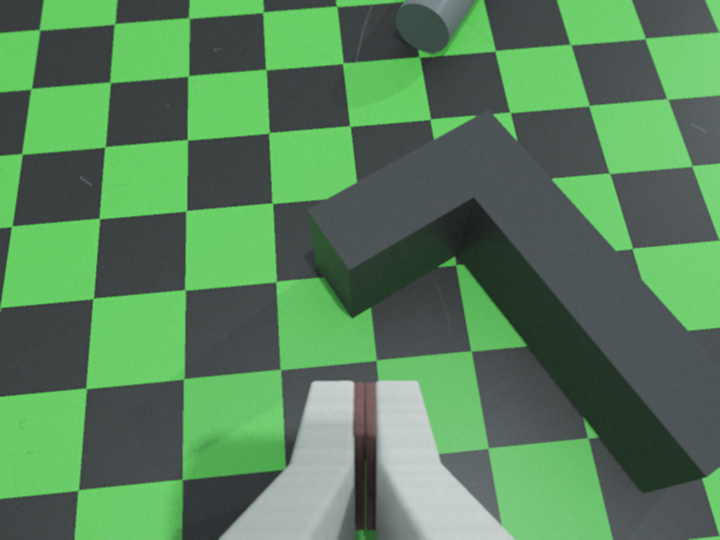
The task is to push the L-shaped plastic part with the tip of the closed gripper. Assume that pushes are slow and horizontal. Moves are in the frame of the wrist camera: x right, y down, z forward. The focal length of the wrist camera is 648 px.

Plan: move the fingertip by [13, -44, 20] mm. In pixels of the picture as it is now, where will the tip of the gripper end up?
[420, 216]

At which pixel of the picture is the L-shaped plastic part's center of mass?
[515, 279]

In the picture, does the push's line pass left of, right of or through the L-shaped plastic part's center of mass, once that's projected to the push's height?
Left of it

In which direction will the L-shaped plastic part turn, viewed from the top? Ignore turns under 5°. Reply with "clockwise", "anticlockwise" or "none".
clockwise

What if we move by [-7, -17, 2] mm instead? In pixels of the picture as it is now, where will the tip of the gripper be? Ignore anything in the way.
[330, 344]
